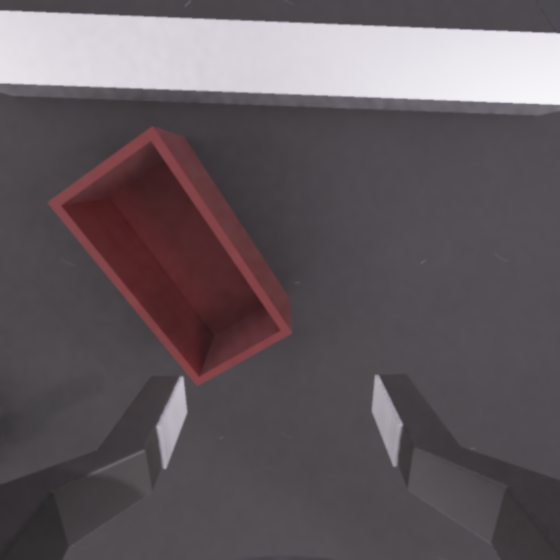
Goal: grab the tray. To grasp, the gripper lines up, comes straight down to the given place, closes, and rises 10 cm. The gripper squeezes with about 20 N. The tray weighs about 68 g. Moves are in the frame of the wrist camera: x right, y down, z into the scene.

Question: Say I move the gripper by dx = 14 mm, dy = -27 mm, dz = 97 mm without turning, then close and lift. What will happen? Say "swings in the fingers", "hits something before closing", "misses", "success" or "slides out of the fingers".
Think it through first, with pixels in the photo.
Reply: Open fingertips: (255, 292) and (352, 291)
Their height above the table: 10 mm
Way in: clear.
The fingers overlap it by 38 mm from their tips.
Width at the pads: 11 mm
Once gripped, the pads press on it about 20° from head-on.
Weight: about 68 g
Center of mass: (192, 256), 52 mm horizontally from the middle of where it's gripped
The pads can hold that.
Answer: success
